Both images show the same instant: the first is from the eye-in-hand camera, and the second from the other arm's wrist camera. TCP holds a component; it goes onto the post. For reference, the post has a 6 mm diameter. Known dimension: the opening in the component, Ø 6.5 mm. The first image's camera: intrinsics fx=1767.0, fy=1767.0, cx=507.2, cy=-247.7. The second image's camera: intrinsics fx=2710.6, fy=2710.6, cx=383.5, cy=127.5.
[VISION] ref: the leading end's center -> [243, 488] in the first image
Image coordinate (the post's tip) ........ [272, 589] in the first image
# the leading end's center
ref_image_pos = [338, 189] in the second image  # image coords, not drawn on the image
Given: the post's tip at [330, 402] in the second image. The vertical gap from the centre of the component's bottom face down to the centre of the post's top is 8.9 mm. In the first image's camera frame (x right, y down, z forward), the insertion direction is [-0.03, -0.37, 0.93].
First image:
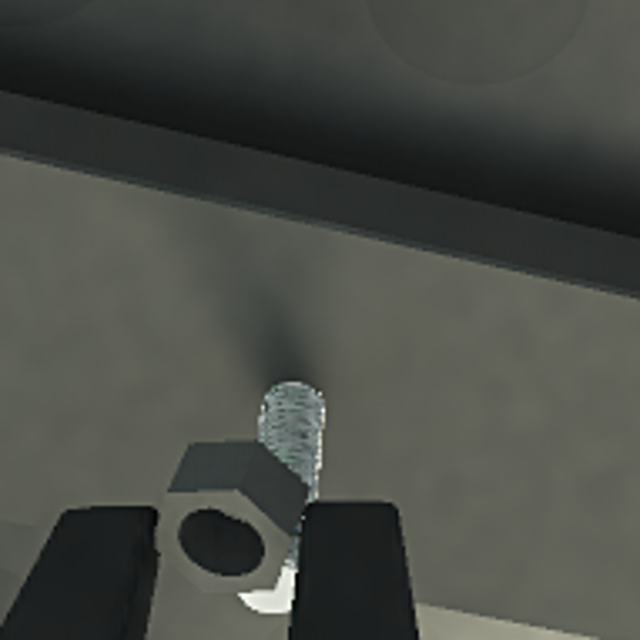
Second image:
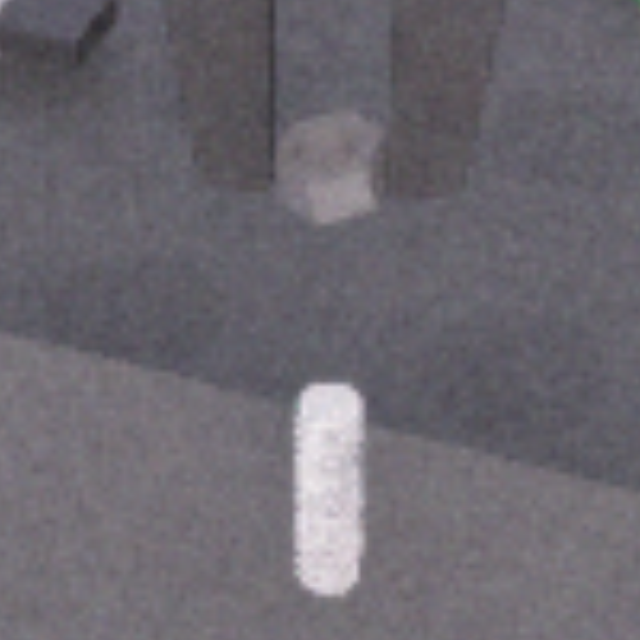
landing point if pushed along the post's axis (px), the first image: [255, 403]
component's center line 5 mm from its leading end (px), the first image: [221, 541]
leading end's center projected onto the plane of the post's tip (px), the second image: [337, 263]
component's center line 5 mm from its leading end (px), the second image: [327, 148]
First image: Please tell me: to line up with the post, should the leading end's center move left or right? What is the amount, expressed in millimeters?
right, 3.3 mm
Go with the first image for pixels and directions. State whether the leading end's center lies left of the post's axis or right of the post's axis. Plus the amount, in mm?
left, 3.3 mm
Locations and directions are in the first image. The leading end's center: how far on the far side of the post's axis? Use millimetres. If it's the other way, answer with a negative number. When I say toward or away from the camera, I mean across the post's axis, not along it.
-19.4
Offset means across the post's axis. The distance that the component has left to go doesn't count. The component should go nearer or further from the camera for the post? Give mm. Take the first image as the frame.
Further, 19.4 mm.
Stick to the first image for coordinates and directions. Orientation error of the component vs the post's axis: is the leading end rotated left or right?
right
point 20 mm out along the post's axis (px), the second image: [331, 229]
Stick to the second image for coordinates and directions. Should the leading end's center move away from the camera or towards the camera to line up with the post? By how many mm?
towards, 19.6 mm
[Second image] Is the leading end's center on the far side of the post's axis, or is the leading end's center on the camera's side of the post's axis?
far side
